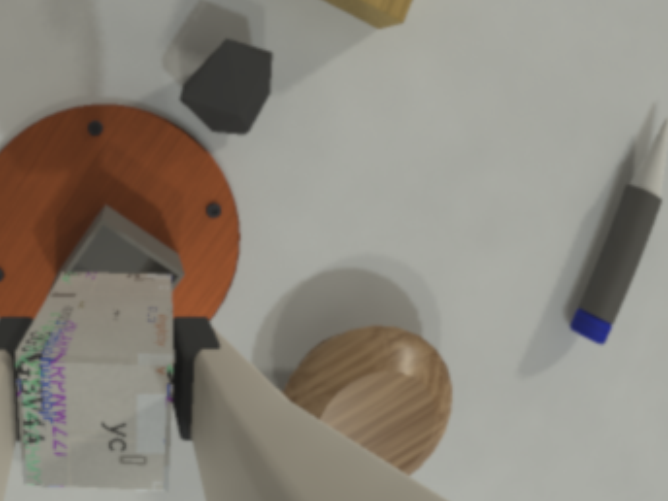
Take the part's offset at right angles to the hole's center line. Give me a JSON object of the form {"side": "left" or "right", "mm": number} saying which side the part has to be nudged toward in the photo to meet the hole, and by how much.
{"side": "left", "mm": 1.2}

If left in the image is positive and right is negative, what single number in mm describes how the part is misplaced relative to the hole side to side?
-1.2 mm

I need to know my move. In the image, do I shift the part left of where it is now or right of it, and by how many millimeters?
Left of it, 1.2 mm

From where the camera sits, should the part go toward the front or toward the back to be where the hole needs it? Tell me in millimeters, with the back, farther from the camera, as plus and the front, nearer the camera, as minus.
+2.5 mm

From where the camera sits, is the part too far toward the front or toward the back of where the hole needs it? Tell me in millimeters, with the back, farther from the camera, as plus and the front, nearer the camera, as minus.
-2.5 mm

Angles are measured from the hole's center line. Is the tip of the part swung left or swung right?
It's swung right.

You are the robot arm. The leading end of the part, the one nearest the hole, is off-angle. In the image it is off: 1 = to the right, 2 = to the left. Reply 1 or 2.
1

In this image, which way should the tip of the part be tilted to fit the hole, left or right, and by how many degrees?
Left, 3 degrees

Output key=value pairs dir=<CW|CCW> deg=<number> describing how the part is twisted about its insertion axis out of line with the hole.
dir=CCW deg=34

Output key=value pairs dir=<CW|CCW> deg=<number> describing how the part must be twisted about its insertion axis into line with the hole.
dir=CW deg=34
